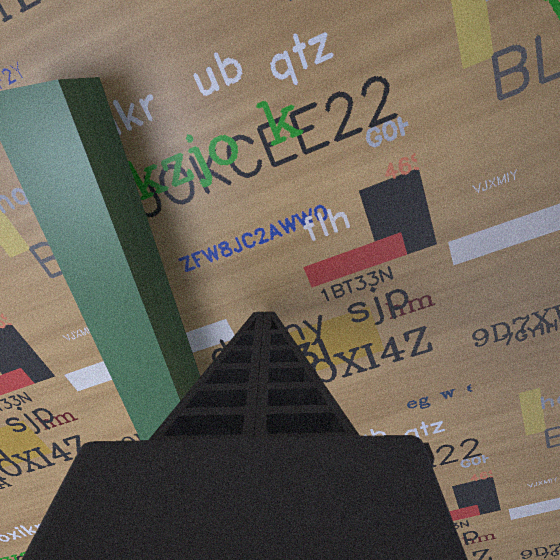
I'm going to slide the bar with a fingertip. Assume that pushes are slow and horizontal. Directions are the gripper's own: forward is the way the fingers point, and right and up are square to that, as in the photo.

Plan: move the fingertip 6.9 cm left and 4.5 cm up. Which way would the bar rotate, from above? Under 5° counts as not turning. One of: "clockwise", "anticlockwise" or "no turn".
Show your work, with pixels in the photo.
The push goes from (264, 317) to (85, 227).
In the photo, it goes mostly left.
The center of mass is at (129, 298). Projected to the push's height, it's at (135, 289).
The push's line passes above the center of mass.
Pushing left, above the center of mass, turns it counterclockwise.
Answer: anticlockwise
